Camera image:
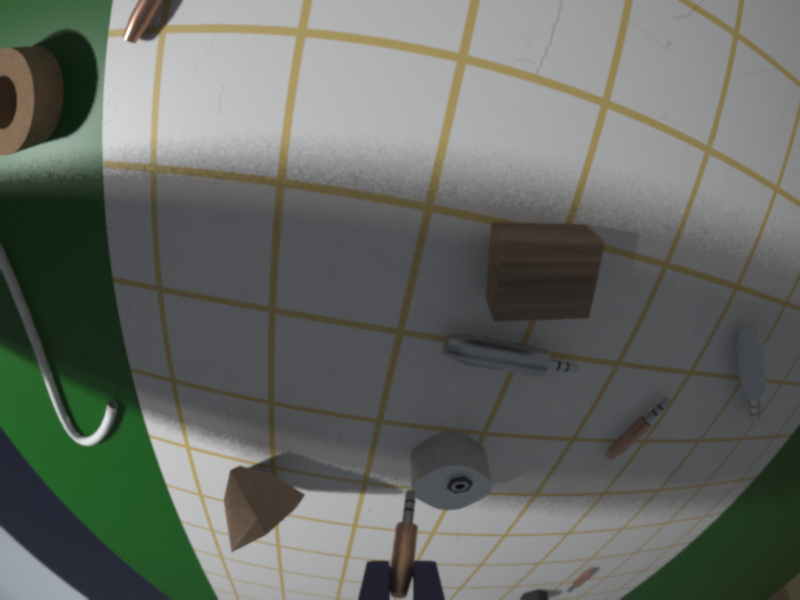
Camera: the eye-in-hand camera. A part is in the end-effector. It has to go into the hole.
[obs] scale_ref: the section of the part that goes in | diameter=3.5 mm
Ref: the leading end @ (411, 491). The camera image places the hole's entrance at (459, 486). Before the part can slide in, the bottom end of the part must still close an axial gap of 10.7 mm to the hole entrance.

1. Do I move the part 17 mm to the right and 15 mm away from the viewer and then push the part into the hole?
No. Tilt the part's tail end 6° to the right, pivoting on its leading end. Then make that move, and push it straight in.

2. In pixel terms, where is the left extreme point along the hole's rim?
(454, 487)

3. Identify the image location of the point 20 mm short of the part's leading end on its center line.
(405, 543)

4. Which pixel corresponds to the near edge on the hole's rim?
(459, 483)

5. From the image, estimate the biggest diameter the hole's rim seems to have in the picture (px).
10 px

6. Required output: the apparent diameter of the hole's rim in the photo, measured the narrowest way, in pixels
6 px

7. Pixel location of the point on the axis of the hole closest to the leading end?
(462, 510)

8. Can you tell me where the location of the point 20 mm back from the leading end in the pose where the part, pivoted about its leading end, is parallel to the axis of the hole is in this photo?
(412, 543)

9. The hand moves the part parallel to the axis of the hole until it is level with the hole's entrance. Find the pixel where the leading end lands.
(410, 467)
